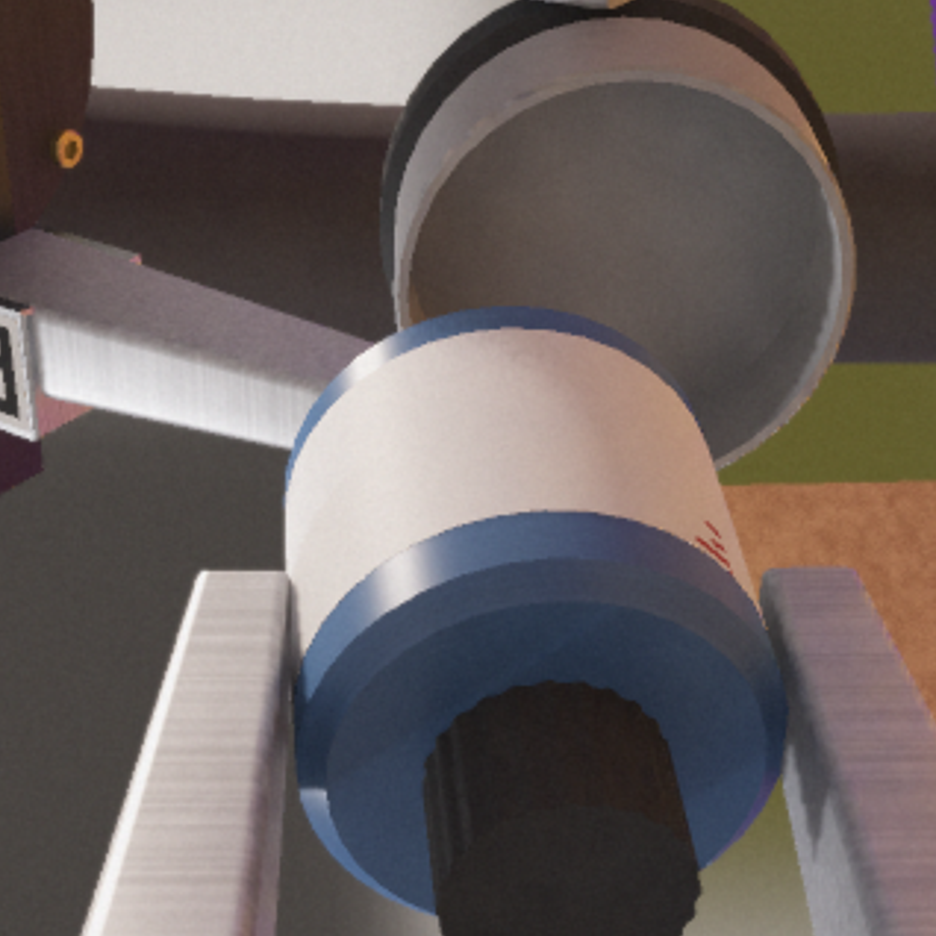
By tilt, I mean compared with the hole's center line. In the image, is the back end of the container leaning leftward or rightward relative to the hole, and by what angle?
Rightward, 3°

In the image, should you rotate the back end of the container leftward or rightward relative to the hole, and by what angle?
Leftward, 3°

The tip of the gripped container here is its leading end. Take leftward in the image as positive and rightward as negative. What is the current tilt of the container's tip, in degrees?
3°

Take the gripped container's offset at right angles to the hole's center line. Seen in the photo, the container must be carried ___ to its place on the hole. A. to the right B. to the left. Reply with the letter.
A

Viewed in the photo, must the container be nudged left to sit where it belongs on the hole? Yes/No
No

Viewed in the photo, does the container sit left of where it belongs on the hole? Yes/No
Yes

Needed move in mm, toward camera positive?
2.7 mm

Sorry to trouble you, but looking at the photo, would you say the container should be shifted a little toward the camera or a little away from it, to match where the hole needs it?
toward

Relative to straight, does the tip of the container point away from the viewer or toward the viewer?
toward
